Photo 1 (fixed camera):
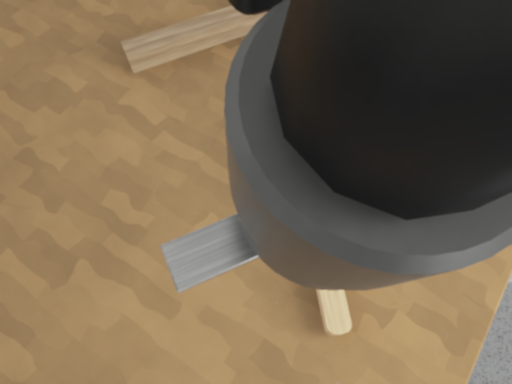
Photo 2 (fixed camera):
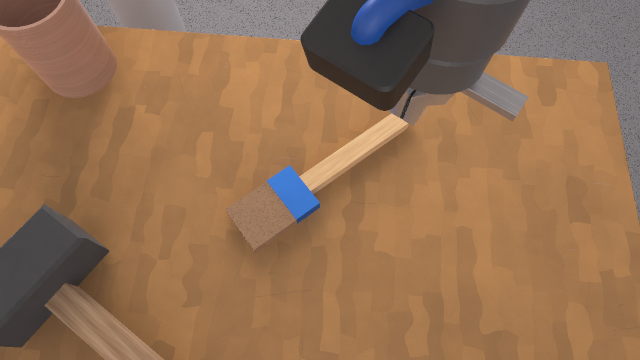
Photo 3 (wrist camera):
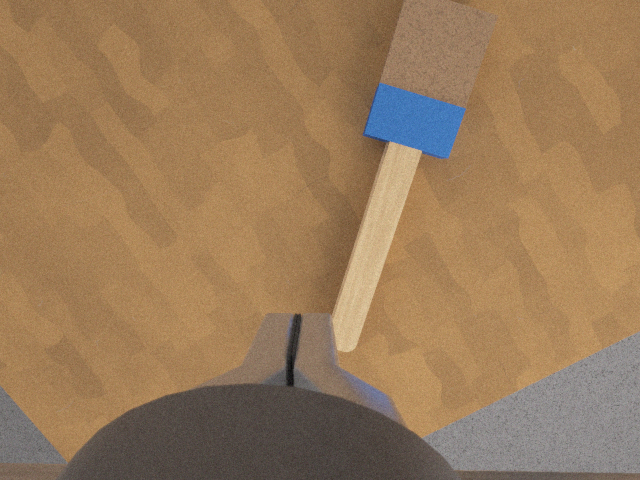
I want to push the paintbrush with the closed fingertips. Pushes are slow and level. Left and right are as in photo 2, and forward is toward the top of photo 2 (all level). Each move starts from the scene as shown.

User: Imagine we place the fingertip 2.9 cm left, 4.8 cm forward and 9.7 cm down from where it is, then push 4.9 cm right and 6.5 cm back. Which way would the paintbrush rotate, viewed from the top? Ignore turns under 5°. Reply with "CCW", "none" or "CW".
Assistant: CW

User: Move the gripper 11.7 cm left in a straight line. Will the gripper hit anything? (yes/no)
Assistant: no

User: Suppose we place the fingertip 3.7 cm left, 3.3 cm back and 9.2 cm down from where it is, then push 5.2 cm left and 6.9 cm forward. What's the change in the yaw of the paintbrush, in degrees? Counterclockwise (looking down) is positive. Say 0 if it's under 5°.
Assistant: 45

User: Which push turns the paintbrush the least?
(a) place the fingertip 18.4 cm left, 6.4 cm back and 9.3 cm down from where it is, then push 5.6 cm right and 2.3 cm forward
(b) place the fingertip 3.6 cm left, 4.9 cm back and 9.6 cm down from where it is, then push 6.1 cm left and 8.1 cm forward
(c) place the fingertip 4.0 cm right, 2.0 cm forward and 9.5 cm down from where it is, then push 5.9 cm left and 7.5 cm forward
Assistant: (a)

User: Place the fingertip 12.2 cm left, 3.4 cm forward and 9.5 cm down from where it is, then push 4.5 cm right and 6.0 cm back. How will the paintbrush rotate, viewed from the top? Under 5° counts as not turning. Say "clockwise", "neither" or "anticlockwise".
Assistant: anticlockwise
